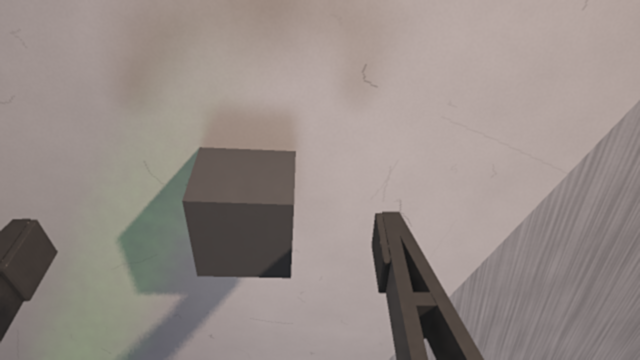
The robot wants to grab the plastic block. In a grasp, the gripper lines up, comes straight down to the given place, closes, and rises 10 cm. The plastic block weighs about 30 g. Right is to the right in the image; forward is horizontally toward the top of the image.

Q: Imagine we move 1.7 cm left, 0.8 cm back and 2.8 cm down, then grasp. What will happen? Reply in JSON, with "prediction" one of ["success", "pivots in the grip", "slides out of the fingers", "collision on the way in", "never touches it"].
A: {"prediction": "success"}

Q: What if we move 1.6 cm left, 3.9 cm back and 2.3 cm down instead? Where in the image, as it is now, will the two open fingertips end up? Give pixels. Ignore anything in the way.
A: [77, 259] and [315, 254]

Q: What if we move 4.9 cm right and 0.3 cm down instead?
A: [228, 225] and [542, 219]
